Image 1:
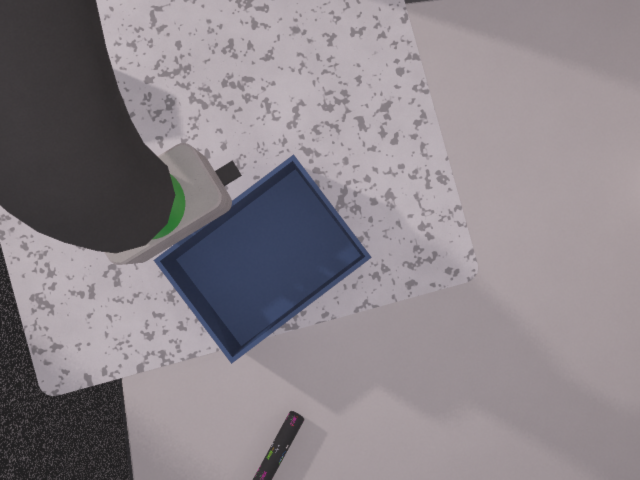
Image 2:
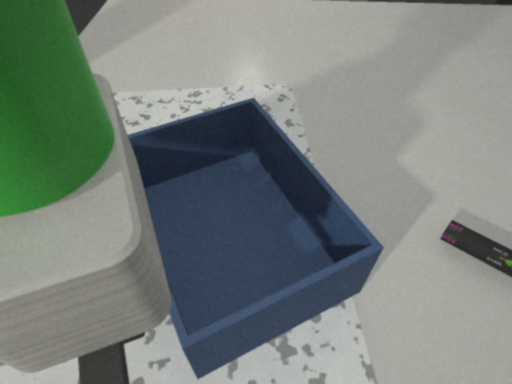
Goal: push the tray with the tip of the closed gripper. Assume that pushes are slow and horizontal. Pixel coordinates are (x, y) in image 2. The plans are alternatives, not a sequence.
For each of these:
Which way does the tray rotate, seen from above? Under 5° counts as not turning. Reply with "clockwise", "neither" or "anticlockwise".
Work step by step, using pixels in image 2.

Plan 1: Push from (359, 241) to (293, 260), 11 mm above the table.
Center of mass: (231, 221)
Looking along the push, its line passes 36 mm left of the center of mass.
Pushing on the left turns it clockwise.
Answer: clockwise

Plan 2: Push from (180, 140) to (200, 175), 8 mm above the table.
Center of mass: (231, 221)
The line of the push goes through the center of mass.
That leaves almost no lever to turn it.
Answer: neither

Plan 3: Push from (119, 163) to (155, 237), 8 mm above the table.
Center of mass: (231, 221)
Looking along the push, its line passes 48 mm right of the center of mass.
Pushing on the right turns it counterclockwise.
Answer: anticlockwise
